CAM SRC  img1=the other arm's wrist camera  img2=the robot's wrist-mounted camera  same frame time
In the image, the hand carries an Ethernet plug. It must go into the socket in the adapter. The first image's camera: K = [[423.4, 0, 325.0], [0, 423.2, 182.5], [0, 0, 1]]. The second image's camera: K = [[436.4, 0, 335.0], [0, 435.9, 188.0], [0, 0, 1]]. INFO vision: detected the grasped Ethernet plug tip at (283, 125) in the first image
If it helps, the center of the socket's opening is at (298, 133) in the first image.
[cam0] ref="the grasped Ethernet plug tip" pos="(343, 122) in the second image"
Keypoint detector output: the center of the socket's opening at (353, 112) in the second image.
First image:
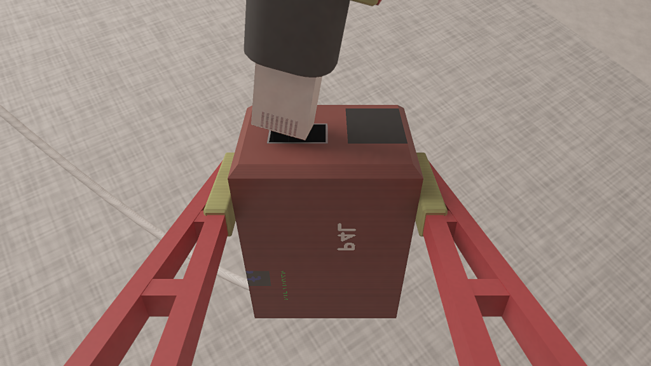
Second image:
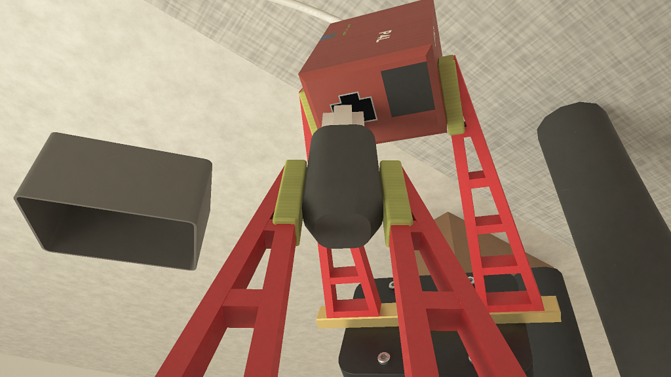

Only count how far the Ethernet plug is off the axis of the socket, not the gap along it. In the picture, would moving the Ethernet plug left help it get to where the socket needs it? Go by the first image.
No
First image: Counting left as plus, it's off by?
3.1 mm
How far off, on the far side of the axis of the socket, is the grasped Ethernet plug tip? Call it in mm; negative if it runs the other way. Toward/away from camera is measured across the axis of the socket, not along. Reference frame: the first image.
-1.0
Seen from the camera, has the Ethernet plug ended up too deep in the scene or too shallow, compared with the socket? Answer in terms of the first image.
Too shallow
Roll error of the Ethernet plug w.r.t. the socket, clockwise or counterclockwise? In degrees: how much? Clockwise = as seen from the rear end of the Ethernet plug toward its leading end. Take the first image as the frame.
13.9° clockwise
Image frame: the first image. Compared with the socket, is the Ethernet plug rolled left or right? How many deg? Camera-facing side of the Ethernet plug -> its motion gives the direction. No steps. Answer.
13.9° left
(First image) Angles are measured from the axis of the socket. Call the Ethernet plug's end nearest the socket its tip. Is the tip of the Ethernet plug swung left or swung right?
It's swung left.
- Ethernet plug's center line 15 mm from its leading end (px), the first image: (291, 57)
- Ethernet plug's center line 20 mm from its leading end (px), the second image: (343, 156)
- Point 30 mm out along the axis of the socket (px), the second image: (335, 169)
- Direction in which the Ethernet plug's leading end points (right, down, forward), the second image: [0.02, -0.56, 0.83]
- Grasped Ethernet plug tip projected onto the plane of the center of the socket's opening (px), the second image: (345, 117)
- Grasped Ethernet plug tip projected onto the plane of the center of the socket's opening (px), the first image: (283, 136)
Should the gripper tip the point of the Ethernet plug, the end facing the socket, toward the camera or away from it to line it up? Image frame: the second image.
Toward the camera
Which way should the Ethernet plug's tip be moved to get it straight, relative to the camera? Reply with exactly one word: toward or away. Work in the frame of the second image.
toward
